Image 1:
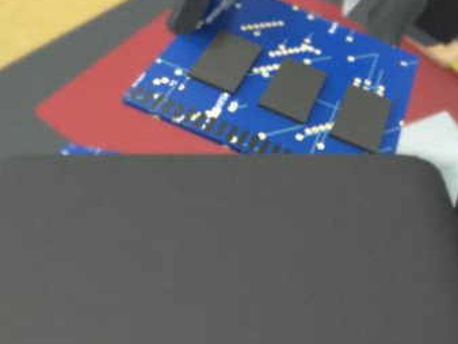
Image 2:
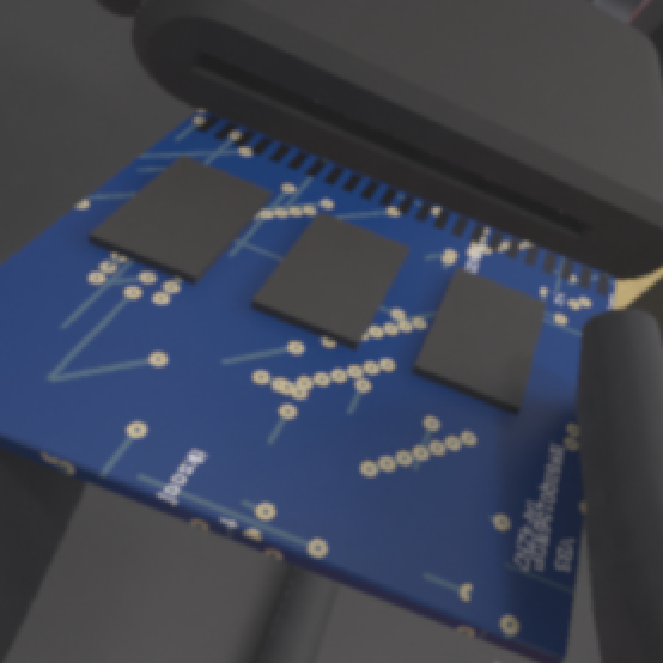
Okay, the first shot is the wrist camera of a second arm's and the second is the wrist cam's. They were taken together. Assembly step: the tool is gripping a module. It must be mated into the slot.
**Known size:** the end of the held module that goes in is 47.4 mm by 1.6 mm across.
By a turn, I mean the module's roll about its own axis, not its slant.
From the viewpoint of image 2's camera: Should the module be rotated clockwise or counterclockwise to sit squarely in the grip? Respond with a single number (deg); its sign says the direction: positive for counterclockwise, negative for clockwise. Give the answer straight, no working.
+19.0
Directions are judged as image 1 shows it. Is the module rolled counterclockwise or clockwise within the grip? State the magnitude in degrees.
Counterclockwise, 19.0 deg
